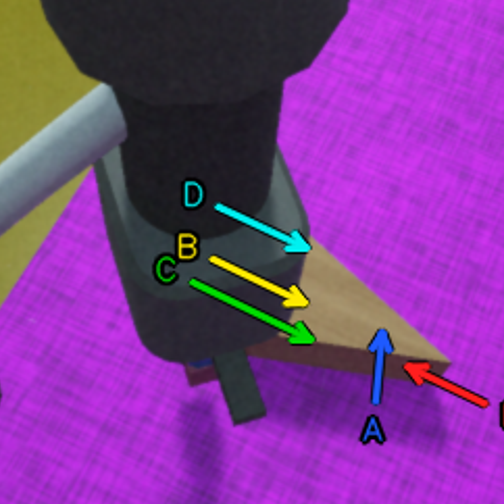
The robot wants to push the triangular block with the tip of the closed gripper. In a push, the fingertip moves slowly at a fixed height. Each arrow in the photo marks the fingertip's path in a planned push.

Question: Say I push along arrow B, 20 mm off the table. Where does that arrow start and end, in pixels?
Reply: From (212, 259) to (304, 303)

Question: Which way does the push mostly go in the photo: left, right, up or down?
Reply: right

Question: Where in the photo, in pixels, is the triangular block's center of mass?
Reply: (321, 316)

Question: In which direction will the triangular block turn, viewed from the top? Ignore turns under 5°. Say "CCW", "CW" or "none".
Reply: none
